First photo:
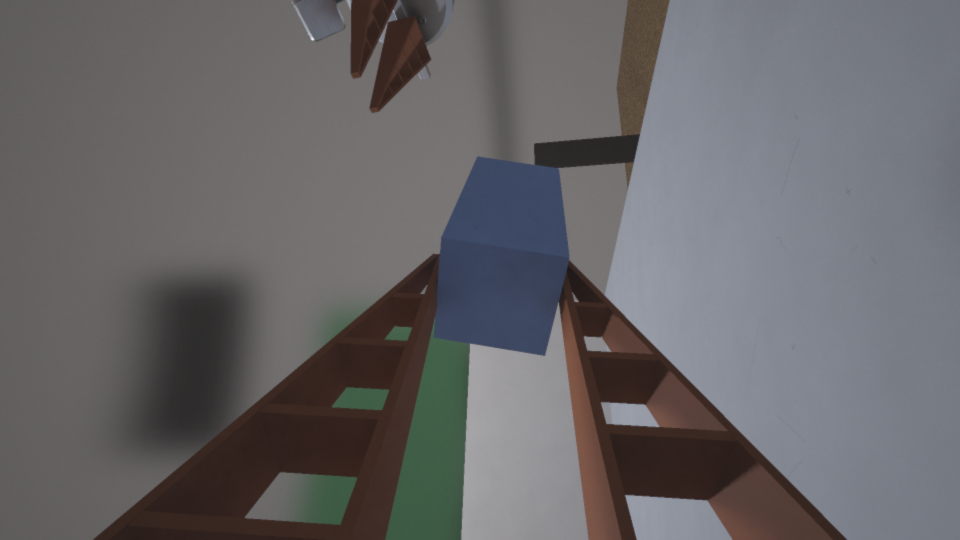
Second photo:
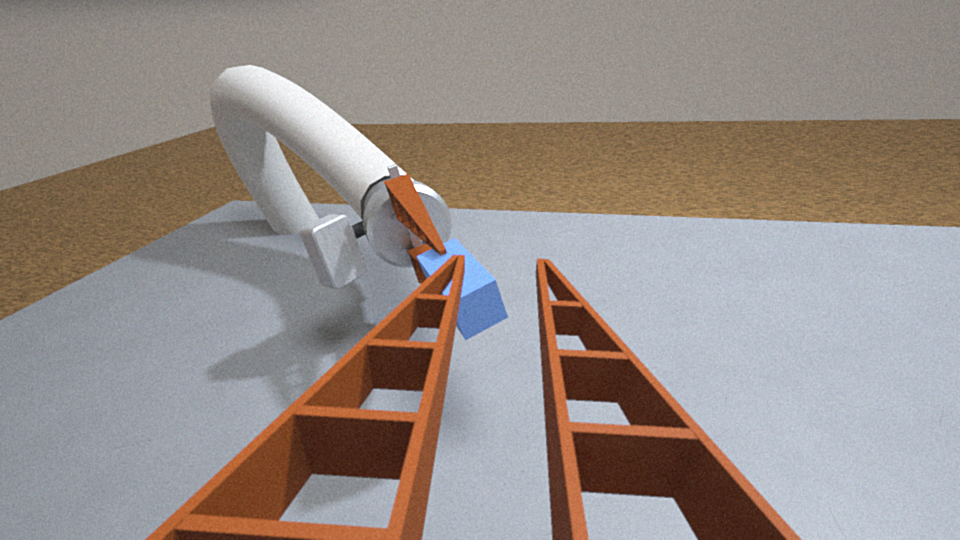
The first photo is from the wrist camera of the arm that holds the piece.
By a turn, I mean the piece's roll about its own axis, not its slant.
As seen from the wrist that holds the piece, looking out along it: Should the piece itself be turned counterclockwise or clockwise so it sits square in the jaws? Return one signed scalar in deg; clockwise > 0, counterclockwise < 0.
-5.4
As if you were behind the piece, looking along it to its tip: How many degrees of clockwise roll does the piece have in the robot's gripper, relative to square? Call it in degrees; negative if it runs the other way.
+5.4
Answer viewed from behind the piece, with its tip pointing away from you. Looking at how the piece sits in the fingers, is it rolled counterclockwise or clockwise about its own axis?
clockwise
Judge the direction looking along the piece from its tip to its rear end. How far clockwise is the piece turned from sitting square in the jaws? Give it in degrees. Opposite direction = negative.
-5.4
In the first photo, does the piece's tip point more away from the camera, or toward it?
away
